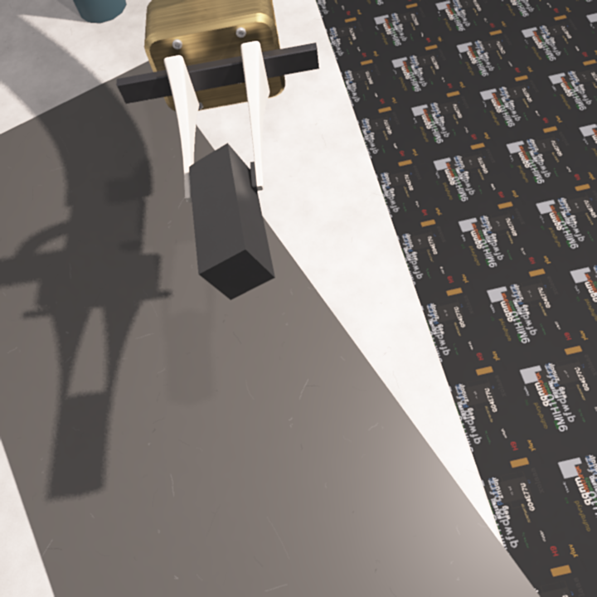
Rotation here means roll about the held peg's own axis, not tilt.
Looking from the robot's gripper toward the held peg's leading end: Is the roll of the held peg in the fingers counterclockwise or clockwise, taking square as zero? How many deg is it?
clockwise, 21°
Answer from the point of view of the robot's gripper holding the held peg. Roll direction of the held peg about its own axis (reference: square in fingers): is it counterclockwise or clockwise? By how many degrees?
clockwise, 21°
